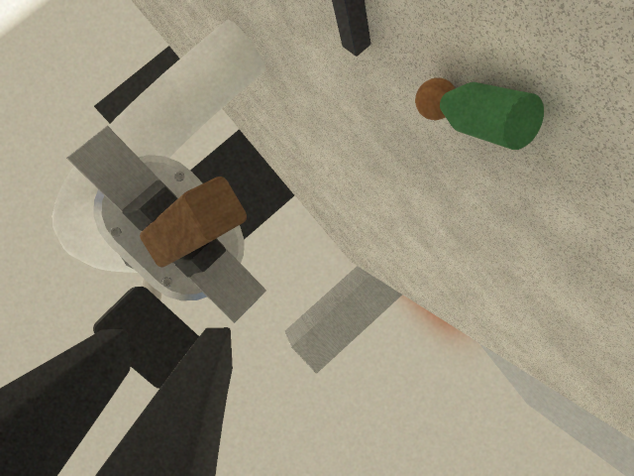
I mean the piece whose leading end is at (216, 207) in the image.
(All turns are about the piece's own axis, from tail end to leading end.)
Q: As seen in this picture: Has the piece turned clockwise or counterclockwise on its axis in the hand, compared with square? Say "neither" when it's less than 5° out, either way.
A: Clockwise
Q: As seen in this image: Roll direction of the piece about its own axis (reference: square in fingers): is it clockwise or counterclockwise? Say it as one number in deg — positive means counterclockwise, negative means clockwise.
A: -14
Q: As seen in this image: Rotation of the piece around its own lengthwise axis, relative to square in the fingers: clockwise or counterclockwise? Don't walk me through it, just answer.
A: Clockwise
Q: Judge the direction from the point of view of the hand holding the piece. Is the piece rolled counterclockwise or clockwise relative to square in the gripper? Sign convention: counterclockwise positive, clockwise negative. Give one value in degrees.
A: 14
